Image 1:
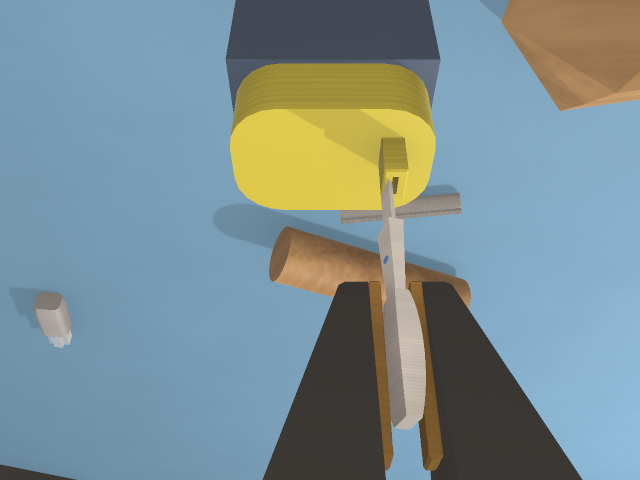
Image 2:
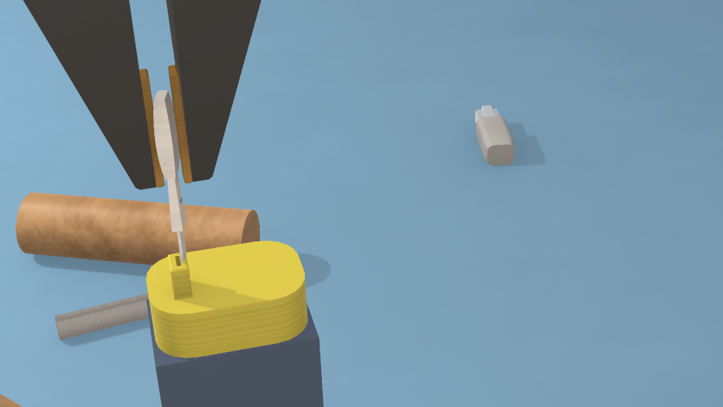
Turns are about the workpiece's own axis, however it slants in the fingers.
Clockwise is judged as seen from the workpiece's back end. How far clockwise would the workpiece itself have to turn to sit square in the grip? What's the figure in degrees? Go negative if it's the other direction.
-15

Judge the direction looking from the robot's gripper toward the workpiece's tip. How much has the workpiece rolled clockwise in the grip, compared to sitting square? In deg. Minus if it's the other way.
+15

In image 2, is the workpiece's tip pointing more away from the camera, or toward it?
Away
